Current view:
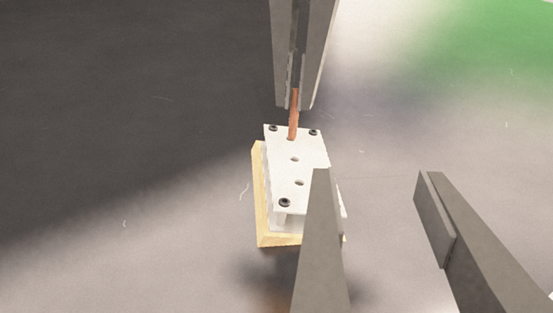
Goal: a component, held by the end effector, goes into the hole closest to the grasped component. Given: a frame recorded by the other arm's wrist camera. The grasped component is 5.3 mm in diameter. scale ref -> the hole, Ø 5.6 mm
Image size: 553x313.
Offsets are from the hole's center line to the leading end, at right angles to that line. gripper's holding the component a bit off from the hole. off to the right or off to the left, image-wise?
to the right
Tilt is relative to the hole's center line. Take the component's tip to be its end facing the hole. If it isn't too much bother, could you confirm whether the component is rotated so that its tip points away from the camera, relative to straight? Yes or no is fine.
No
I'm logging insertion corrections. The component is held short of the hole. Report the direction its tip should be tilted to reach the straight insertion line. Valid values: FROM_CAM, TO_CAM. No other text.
FROM_CAM
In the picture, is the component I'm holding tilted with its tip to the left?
No
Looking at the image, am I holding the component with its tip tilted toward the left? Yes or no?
No
